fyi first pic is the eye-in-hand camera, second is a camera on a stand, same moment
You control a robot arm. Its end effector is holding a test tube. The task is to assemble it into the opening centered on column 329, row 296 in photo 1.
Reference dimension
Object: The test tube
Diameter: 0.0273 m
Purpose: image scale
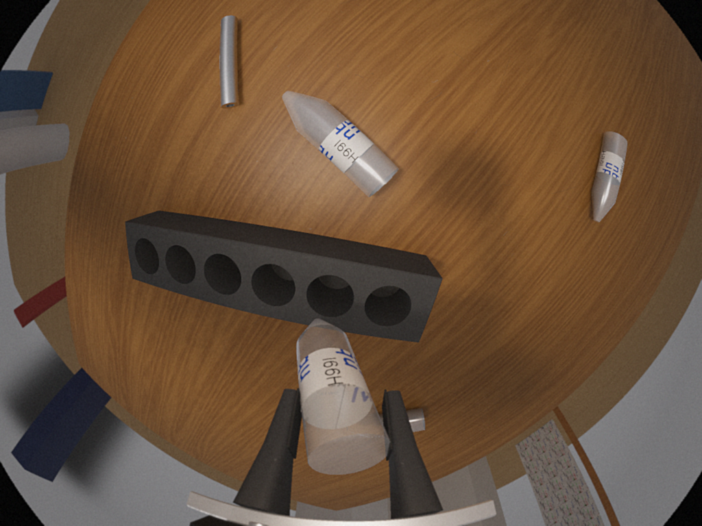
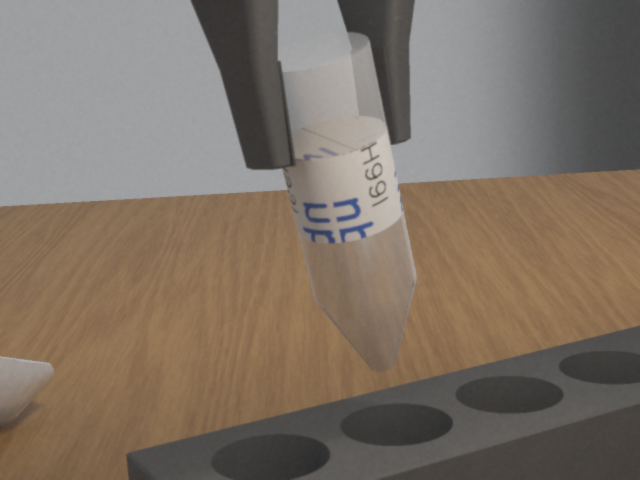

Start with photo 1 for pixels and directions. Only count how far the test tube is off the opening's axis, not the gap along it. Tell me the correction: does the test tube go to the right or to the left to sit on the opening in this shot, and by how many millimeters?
To the right, 3 millimeters
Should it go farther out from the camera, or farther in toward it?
Farther in toward the camera, 13 mm.
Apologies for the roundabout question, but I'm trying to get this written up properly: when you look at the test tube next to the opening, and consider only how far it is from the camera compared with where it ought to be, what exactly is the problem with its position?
It's too far from the camera
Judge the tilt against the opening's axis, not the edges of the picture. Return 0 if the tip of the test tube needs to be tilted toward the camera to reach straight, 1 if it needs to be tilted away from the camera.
0
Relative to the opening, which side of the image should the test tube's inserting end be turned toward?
Right
